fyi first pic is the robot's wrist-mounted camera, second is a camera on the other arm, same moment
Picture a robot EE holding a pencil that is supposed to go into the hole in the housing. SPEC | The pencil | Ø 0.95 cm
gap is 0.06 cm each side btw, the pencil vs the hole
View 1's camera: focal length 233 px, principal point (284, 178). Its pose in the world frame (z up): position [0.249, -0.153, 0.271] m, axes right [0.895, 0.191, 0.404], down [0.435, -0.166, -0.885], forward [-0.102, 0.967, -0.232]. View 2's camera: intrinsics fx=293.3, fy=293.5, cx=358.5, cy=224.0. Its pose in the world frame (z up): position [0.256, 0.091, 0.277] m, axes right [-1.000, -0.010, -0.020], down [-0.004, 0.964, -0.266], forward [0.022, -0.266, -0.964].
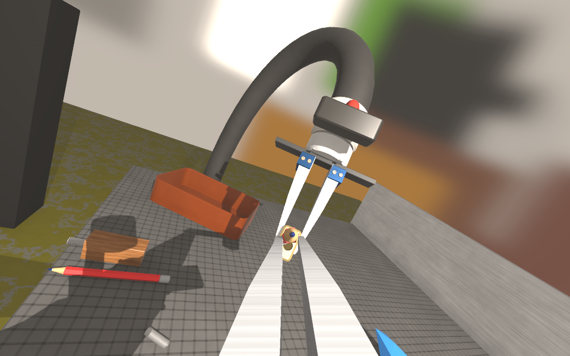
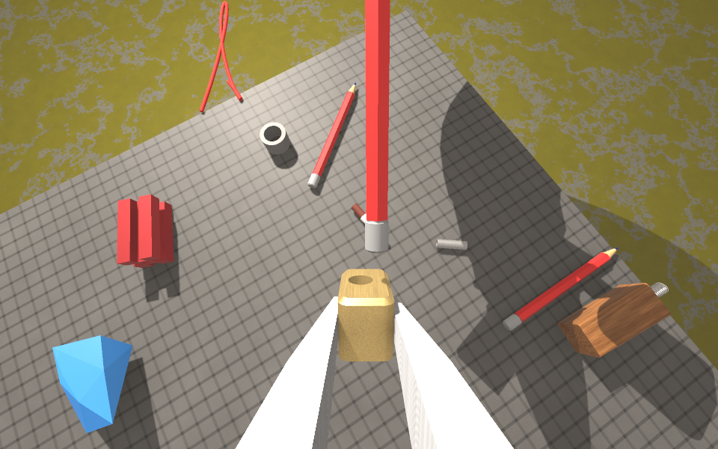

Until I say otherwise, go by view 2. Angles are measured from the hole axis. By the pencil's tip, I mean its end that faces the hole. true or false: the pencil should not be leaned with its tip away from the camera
true

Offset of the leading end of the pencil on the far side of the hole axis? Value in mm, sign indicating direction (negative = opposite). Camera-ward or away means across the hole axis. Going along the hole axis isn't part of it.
-4

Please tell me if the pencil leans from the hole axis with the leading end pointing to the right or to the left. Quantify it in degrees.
right, 0.6 deg
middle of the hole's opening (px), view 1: (288, 245)
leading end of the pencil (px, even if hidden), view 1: (284, 239)
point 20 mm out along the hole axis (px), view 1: (288, 246)
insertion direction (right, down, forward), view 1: [-0.01, 0.25, 0.97]
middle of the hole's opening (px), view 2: (360, 279)
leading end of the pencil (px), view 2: (376, 250)
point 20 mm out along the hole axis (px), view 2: (360, 234)
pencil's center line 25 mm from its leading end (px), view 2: (376, 189)
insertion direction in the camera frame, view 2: [0.00, 0.98, 0.19]
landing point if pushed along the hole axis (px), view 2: (376, 283)
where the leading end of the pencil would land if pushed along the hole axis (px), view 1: (284, 239)

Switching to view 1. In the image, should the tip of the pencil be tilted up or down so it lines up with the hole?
up

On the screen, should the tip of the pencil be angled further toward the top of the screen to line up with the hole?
Yes
